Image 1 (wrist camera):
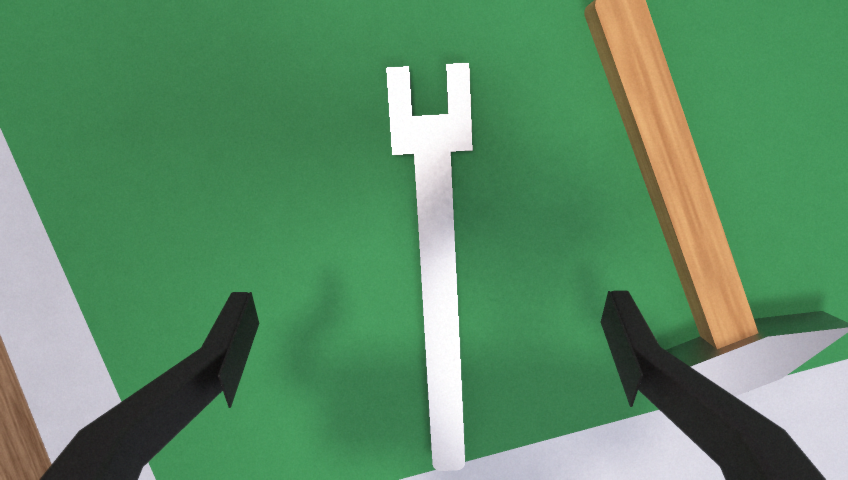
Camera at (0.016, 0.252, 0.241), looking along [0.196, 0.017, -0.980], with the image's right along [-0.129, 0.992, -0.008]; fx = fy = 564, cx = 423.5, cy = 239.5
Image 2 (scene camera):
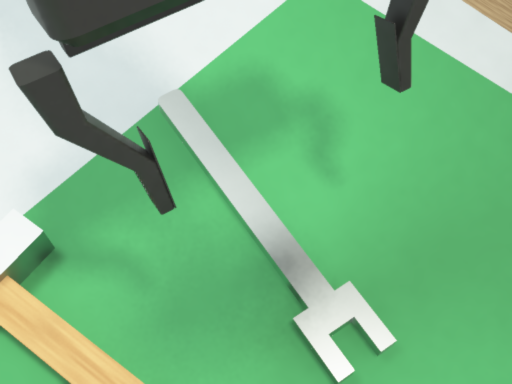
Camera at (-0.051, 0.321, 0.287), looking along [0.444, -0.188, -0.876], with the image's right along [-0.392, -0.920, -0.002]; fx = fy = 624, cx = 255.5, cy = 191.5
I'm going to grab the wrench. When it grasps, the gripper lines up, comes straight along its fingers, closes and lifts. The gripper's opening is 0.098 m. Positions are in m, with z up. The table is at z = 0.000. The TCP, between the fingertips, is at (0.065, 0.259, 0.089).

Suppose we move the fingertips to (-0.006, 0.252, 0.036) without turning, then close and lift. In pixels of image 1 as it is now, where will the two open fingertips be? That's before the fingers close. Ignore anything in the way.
(295, 65) and (575, 63)

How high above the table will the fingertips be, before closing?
0.036 m

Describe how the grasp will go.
The fingers miss it, and close on air.

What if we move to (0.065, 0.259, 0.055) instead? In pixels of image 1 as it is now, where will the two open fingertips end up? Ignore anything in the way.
(284, 275) and (571, 274)

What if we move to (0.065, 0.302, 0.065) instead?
(409, 300) and (711, 299)
